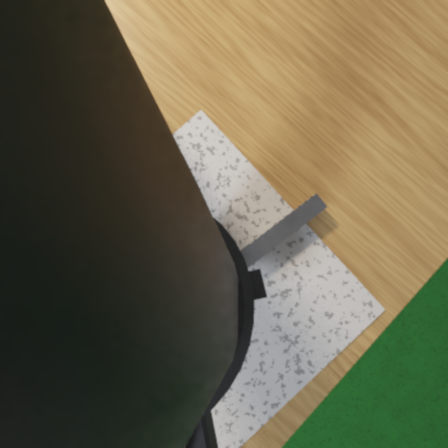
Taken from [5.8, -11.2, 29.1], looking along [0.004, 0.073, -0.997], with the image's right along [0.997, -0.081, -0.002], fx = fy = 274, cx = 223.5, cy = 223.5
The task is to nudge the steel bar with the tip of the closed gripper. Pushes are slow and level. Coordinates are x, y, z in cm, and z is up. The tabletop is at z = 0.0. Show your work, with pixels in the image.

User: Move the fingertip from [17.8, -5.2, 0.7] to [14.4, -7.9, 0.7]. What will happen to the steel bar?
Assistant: Center of mass: [270, 238]
Path: [333, 177] to [304, 205]
Looking along the push, its line passes 0.1 cm right of the center of mass.
That leaves almost no lever to turn it.
Answer: It slides along with almost no turn.
